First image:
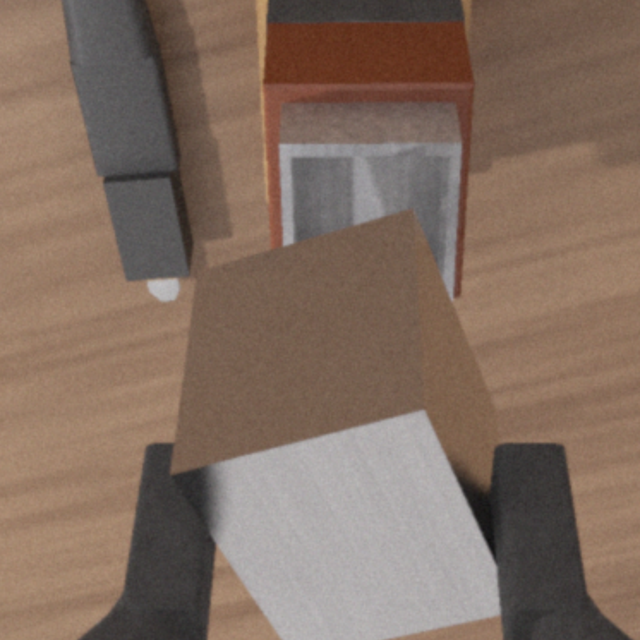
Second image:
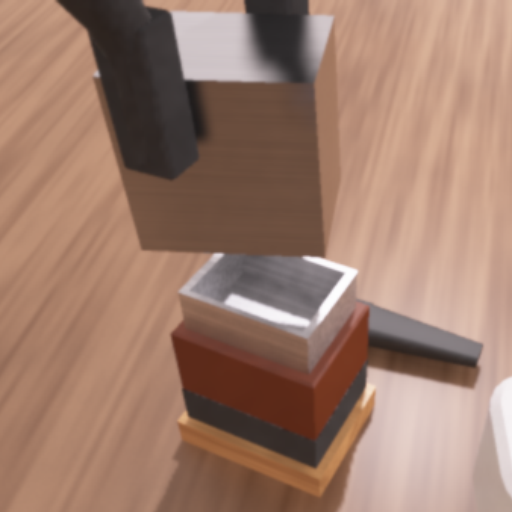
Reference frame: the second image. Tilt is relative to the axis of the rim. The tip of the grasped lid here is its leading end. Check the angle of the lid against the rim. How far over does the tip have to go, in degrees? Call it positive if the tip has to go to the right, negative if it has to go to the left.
-2°
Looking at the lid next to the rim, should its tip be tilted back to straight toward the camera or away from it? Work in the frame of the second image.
Its tip should be tilted back away from the camera.
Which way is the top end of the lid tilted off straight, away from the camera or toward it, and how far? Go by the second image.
Away from the camera, 3 degrees
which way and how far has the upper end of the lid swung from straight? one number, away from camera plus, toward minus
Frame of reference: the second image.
+3°
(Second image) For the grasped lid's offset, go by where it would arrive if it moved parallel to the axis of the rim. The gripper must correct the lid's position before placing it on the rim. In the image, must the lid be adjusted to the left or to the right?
To the right
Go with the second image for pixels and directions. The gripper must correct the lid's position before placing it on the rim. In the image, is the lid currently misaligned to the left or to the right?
To the left
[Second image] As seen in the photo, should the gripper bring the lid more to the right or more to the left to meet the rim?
It should bring it more to the right.
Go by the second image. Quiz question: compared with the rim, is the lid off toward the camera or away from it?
Away from it
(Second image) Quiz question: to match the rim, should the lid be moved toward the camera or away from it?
Toward it
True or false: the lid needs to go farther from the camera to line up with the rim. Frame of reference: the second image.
False
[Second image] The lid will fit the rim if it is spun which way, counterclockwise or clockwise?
clockwise
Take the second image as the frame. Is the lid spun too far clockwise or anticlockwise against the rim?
anticlockwise
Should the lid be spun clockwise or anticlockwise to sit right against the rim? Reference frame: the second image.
clockwise
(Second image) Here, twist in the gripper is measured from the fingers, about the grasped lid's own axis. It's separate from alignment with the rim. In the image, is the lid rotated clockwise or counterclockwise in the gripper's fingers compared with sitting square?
counterclockwise
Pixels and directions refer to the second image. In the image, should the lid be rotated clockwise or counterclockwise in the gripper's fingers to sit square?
clockwise
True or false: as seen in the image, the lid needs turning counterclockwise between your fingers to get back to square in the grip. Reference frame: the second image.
False
